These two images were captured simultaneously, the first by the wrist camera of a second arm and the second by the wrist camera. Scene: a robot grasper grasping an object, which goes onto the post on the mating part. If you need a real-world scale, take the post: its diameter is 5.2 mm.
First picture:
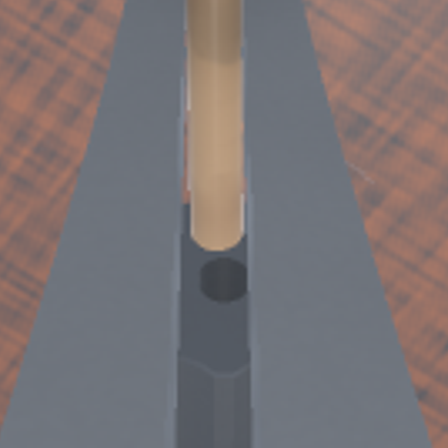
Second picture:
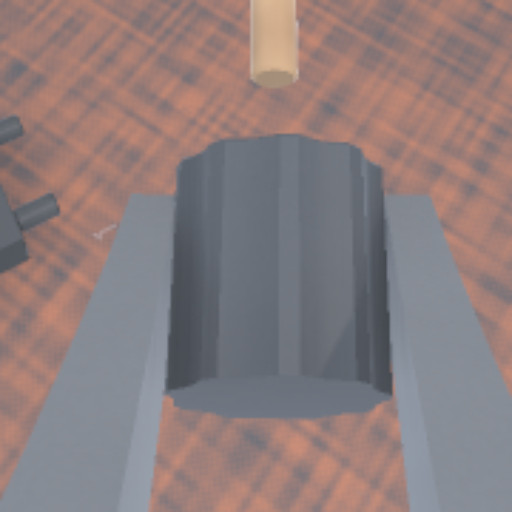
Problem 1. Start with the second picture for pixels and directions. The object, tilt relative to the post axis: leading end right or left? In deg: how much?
Right, 1°
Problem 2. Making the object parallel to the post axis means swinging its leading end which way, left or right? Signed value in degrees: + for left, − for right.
1
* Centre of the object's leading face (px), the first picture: [224, 279]
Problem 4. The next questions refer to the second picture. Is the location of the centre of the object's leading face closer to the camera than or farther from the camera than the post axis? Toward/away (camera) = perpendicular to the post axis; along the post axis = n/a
Farther
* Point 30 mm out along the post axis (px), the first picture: [219, 447]
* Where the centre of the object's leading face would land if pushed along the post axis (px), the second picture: [278, 90]
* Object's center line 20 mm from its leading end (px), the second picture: [278, 372]
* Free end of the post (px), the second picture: [274, 79]
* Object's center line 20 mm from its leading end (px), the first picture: [221, 414]
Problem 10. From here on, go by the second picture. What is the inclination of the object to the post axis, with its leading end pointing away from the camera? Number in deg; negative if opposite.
-1
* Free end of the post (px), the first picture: [216, 232]
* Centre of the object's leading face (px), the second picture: [279, 171]
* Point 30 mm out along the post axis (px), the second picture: [279, 371]
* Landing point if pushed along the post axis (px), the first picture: [223, 210]
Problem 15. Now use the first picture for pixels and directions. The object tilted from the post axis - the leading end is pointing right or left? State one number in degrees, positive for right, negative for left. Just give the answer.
1
